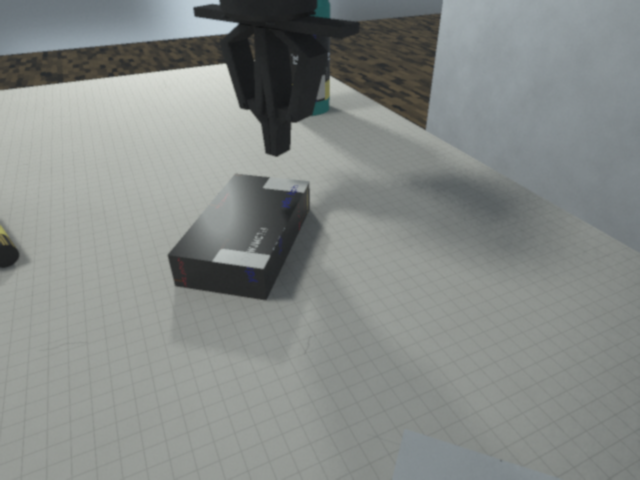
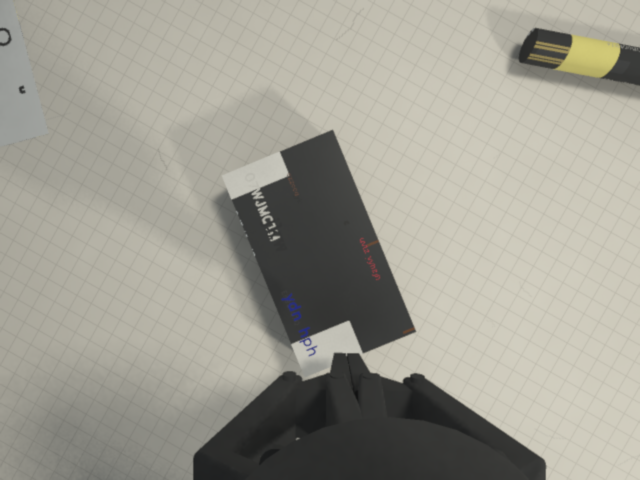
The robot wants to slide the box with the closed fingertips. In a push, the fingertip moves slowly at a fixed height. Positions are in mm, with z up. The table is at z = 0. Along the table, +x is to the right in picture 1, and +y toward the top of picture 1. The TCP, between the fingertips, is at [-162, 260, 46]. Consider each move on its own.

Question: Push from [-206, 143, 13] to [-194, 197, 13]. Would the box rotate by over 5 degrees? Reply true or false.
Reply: true

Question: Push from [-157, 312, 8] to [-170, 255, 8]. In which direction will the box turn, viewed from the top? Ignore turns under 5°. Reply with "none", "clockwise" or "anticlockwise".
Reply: none

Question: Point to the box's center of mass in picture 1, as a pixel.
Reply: [248, 228]

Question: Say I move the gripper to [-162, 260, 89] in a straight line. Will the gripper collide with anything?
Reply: No

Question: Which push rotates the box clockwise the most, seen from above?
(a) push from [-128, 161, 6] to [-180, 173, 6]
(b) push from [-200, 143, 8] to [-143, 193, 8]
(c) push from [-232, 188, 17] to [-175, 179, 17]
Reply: (a)

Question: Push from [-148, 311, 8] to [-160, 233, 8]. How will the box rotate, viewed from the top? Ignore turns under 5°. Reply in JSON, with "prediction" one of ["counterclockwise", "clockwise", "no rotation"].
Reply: {"prediction": "clockwise"}
